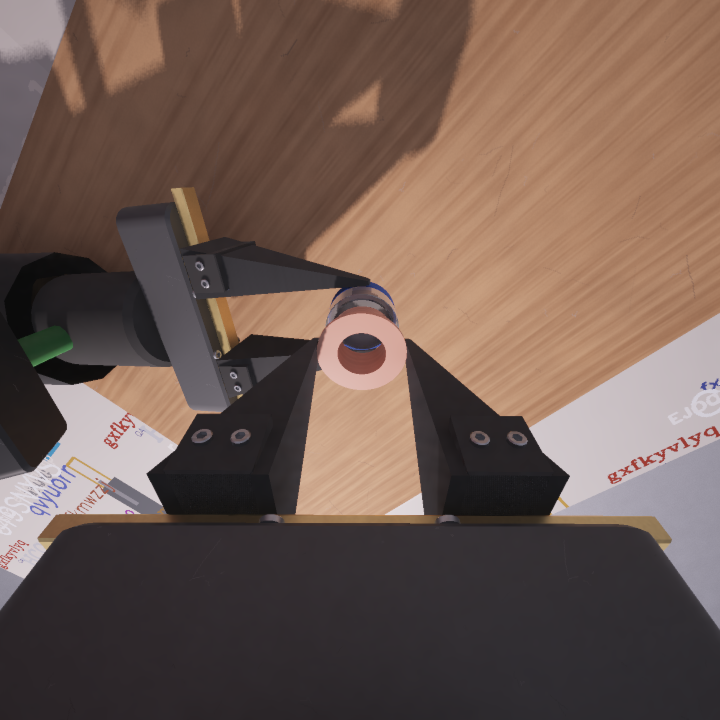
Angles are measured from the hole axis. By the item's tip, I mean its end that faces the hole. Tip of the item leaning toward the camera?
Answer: Yes

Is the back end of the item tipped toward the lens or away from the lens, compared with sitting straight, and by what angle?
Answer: Away from the lens, 6°

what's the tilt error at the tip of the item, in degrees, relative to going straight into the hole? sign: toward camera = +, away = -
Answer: +6°
